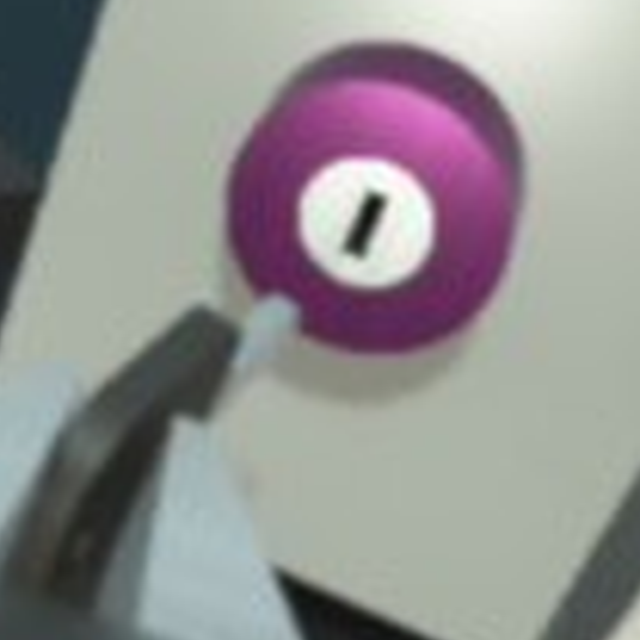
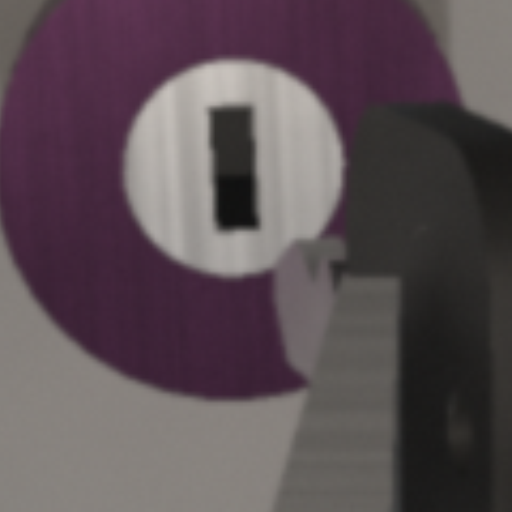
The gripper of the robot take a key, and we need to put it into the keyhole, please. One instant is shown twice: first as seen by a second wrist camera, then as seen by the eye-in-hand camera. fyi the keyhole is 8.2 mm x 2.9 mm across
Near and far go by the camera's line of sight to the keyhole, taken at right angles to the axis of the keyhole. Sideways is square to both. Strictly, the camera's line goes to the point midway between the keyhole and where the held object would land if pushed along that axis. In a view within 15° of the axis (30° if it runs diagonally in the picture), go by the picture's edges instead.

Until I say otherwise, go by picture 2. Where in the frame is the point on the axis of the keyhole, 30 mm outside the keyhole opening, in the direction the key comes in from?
(241, 269)
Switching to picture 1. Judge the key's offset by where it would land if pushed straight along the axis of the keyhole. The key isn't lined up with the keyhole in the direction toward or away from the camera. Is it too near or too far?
Too near
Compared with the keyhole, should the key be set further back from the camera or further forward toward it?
Further back
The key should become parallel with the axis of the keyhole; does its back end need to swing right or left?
right
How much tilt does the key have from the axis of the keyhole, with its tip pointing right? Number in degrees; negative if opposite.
11
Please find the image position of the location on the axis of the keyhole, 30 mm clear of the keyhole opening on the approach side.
(302, 361)
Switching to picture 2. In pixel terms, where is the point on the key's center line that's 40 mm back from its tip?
(495, 430)
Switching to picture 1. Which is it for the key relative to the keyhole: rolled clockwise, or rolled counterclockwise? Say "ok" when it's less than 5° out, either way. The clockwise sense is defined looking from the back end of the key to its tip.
ok
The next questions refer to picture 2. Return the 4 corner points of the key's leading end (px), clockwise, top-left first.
(275, 262), (319, 259), (320, 301), (275, 303)
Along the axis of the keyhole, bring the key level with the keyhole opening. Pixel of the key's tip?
(283, 187)
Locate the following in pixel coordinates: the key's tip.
(297, 281)
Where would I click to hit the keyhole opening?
(233, 168)
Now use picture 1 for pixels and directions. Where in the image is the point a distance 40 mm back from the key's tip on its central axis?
(59, 536)
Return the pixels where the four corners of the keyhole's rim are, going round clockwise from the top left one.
(367, 185), (393, 196), (363, 262), (338, 251)
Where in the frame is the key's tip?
(283, 321)
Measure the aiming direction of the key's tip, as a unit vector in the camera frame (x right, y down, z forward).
[0.43, -0.45, 0.78]
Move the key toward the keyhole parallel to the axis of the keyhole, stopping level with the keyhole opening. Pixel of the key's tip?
(343, 200)
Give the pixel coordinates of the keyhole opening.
(365, 224)
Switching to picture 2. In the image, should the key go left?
Yes
